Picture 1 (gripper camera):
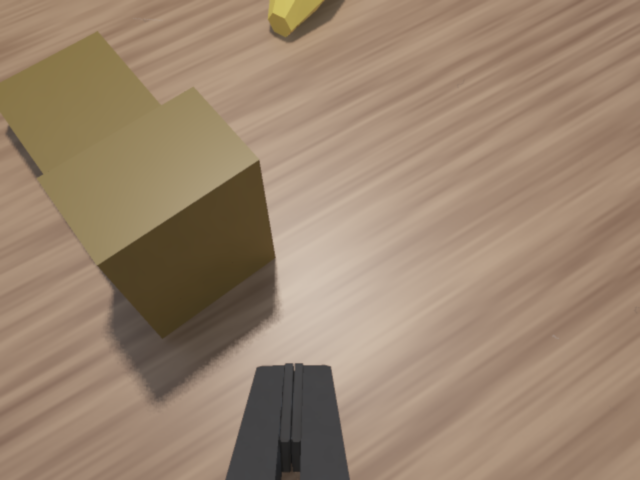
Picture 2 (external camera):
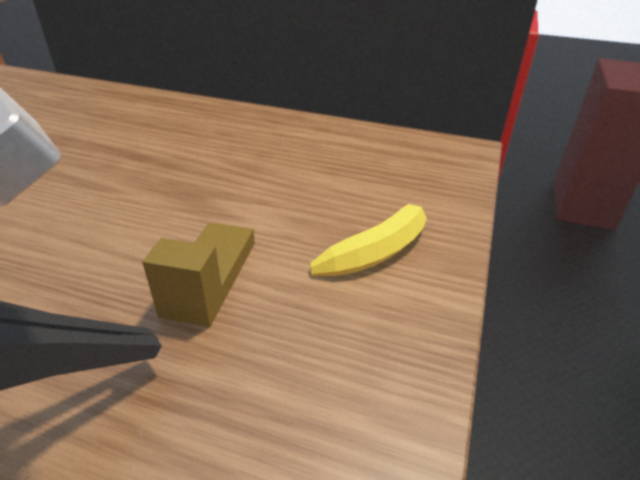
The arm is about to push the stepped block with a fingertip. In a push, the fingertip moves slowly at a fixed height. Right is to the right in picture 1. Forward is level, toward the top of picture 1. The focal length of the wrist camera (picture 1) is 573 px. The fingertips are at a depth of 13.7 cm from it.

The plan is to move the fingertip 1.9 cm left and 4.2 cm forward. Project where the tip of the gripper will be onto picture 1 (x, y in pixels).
(228, 220)

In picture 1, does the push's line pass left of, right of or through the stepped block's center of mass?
Right of it

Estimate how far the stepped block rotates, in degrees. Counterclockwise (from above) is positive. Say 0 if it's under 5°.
6

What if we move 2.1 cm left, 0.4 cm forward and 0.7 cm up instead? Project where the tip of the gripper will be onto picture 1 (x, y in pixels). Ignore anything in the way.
(203, 352)

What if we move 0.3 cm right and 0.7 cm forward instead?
(308, 349)

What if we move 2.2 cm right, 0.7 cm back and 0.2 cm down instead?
(386, 408)
